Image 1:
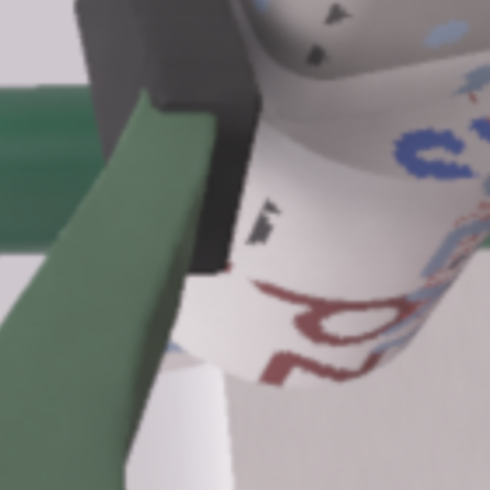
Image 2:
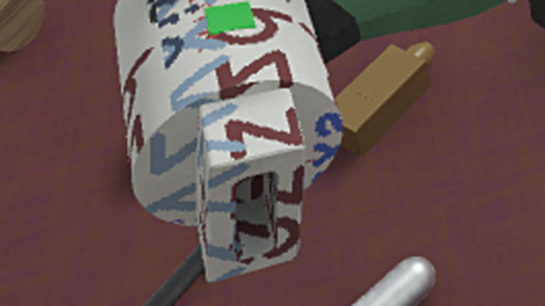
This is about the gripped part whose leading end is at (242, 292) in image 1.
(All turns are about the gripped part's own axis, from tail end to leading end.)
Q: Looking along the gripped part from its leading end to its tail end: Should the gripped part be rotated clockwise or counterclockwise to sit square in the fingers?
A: counterclockwise
